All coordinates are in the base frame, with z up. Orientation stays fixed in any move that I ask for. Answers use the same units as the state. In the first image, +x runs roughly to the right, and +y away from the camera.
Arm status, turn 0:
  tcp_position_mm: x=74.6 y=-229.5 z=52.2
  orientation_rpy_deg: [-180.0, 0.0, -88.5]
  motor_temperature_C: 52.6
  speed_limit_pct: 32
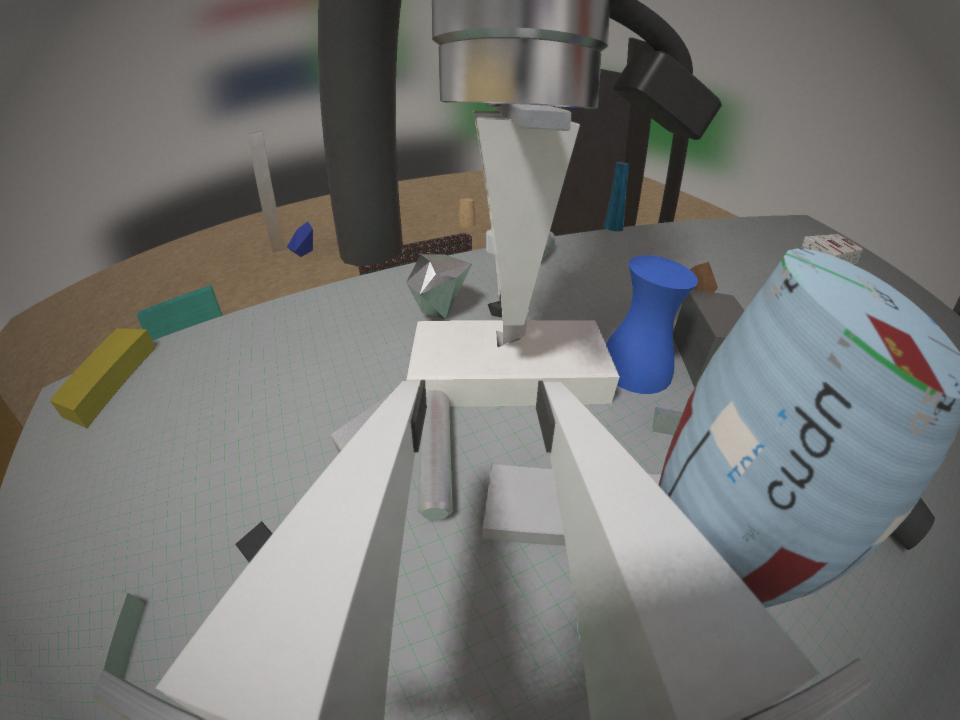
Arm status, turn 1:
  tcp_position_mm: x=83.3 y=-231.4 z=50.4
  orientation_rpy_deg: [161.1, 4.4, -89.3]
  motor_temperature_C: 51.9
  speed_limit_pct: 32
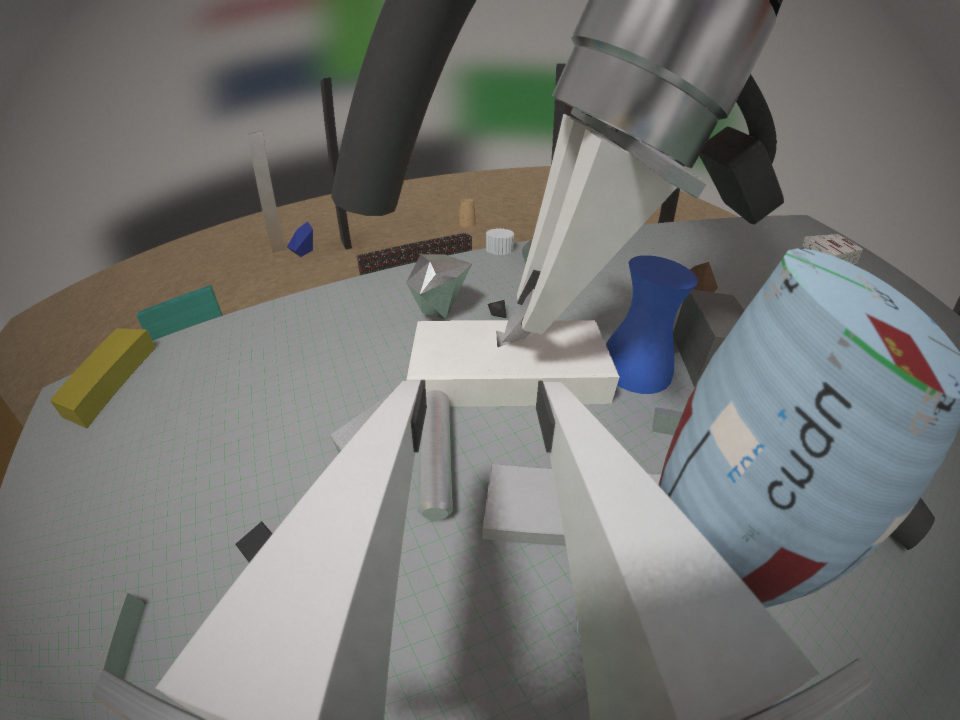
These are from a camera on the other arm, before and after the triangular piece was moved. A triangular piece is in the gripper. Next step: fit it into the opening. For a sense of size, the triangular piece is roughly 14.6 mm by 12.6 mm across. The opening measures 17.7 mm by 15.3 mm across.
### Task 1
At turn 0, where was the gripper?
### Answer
x=74.6 y=-229.5 z=52.2
